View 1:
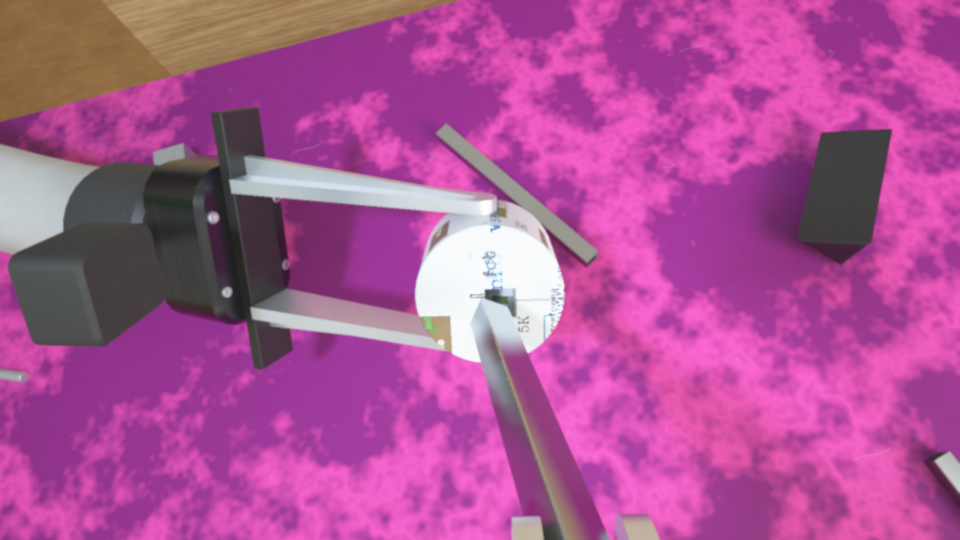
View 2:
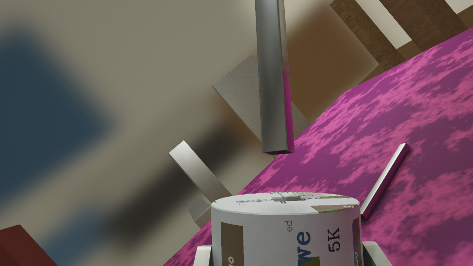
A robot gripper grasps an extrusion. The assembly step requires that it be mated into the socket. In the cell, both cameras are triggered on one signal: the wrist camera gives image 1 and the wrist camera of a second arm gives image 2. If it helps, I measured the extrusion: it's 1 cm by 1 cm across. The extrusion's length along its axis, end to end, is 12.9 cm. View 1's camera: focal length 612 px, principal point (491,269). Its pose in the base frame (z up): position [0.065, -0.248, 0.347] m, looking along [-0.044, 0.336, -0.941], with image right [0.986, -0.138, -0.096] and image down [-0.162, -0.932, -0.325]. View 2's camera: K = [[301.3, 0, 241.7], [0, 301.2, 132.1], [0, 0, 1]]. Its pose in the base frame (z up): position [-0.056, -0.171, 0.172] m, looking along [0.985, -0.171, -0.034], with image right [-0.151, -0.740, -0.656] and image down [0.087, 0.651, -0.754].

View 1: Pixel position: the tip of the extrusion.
(488,315)
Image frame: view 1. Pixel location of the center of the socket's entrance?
(500,303)
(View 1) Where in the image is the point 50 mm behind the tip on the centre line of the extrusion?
(518,397)
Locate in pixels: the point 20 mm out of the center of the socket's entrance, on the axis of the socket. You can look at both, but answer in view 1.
(501,328)
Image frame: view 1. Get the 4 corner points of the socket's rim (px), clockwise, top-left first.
(484,289), (515,288), (515,317), (484,318)
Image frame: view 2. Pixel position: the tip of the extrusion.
(278,152)
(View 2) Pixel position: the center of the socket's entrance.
(288,198)
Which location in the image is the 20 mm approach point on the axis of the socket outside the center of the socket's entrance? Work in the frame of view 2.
(286,146)
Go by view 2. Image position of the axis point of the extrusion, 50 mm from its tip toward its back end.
(271,31)
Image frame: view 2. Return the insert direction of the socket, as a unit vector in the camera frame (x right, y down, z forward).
[0.03, 1.00, -0.08]
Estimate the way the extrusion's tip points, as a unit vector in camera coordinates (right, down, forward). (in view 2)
[0.03, 0.98, -0.22]
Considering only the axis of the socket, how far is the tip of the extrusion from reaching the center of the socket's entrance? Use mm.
17.6 mm
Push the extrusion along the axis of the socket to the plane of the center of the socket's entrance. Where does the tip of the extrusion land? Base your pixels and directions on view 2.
(280,200)
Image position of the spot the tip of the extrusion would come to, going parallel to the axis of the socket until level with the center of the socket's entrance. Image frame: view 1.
(488,295)
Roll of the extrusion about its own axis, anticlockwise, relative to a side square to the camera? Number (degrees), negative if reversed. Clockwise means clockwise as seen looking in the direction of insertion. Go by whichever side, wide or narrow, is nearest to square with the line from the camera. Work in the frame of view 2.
-17.0
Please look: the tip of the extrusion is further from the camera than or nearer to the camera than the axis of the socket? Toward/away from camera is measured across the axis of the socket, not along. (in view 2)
Nearer
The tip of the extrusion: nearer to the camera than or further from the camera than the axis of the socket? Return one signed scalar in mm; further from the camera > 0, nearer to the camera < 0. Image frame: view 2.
-4.5
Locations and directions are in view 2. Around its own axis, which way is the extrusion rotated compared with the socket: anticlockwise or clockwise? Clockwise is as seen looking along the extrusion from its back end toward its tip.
Clockwise
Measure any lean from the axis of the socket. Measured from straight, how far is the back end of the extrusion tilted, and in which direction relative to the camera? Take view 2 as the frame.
7.7°, away from the camera
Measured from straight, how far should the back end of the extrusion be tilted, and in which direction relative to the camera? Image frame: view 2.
7.7°, toward the camera
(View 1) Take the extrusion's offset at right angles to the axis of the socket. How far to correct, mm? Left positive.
-4.0 mm
